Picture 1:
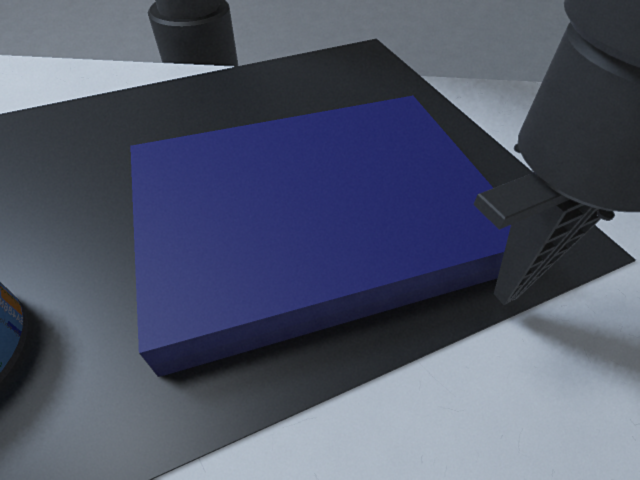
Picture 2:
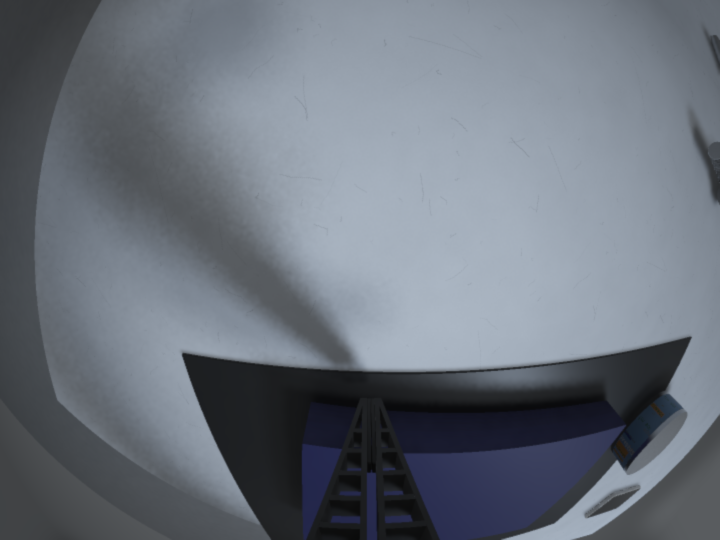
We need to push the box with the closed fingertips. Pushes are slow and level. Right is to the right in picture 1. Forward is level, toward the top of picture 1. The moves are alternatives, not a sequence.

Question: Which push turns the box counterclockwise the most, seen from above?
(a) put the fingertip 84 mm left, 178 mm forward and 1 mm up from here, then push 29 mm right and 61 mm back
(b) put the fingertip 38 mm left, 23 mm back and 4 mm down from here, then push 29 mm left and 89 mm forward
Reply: (b)
